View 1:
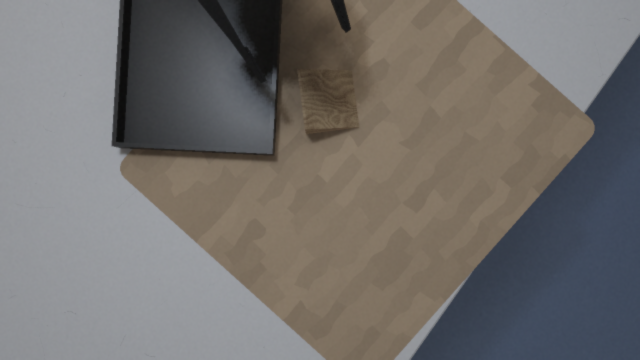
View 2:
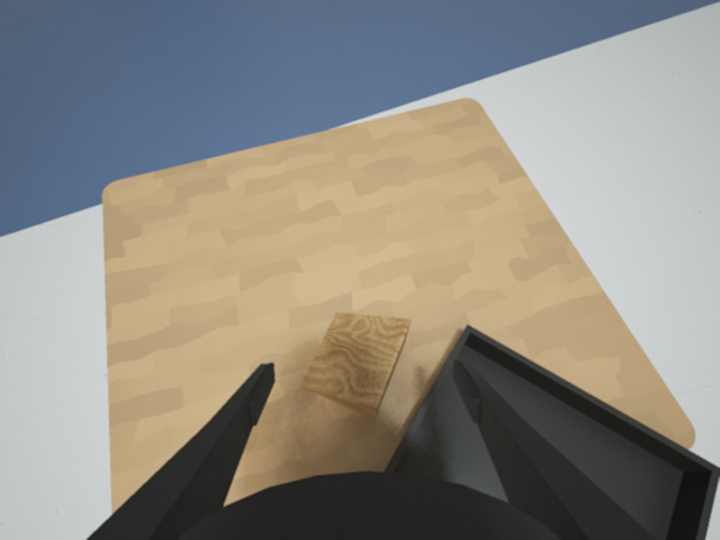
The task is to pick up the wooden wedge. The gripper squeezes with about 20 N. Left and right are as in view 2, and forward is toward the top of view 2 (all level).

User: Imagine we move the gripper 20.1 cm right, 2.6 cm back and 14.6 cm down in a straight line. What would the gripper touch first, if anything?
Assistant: The tray
